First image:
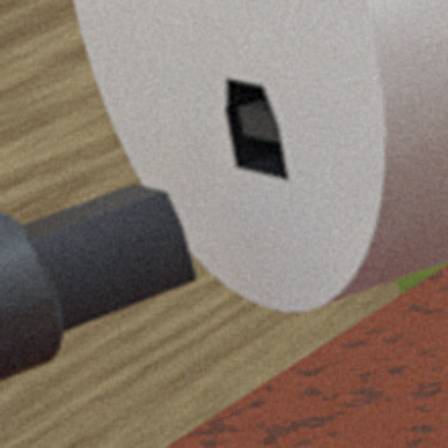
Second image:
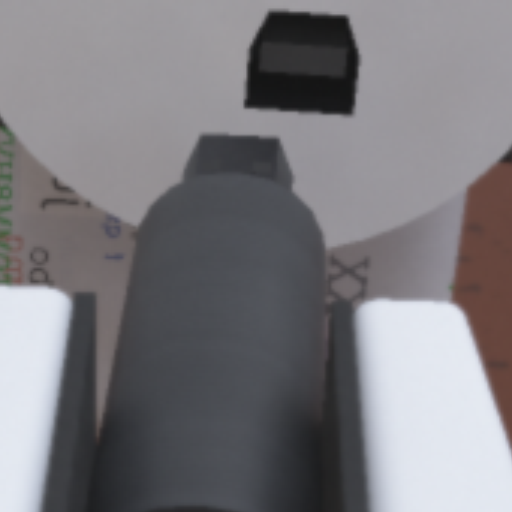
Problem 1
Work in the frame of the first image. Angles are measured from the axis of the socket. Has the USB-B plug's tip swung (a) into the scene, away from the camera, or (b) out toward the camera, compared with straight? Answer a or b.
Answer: b

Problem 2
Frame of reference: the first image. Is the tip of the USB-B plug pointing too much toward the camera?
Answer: Yes

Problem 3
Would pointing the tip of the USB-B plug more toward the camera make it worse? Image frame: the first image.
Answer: Yes

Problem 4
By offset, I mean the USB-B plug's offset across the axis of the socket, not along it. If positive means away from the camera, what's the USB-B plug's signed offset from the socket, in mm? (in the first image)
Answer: +6.0 mm

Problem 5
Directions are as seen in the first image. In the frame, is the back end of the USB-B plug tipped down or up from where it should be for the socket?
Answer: down

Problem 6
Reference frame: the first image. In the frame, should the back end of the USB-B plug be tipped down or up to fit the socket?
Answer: up

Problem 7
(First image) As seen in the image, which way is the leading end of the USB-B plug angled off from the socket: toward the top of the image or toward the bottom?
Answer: top

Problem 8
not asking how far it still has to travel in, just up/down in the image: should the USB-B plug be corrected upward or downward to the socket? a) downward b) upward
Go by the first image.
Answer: b

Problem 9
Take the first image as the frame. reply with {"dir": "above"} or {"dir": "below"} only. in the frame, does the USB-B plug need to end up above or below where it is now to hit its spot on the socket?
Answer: {"dir": "above"}

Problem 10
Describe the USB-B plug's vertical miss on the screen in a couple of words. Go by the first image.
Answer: Too far down
